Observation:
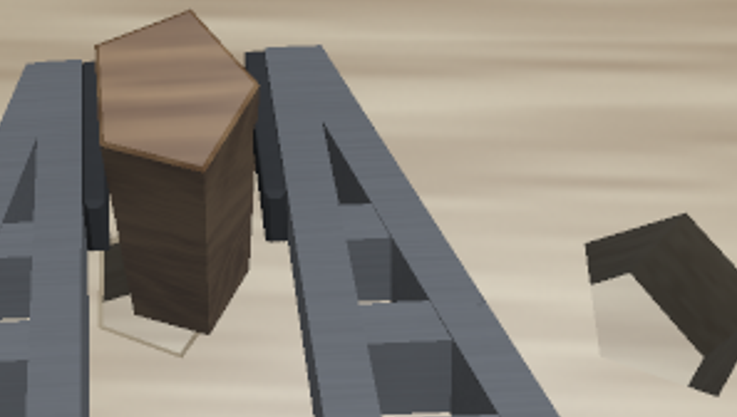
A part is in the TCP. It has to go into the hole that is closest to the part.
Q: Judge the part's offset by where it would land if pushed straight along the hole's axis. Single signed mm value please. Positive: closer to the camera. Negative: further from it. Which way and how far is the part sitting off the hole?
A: -0.7
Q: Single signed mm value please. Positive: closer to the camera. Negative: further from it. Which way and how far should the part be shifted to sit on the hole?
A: 0.7
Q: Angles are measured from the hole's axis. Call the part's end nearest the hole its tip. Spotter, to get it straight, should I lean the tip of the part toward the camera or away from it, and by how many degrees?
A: Toward the camera, 3°
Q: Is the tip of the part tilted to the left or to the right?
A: The tip is tilted to the right.
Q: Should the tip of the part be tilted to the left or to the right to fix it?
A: The tip should be tilted to the left.
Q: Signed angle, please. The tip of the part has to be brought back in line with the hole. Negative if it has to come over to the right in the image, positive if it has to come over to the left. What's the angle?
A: 3°
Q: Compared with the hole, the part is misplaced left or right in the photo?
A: Right
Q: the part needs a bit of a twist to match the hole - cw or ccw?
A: cw
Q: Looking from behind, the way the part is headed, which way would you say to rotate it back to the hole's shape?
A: Clockwise.
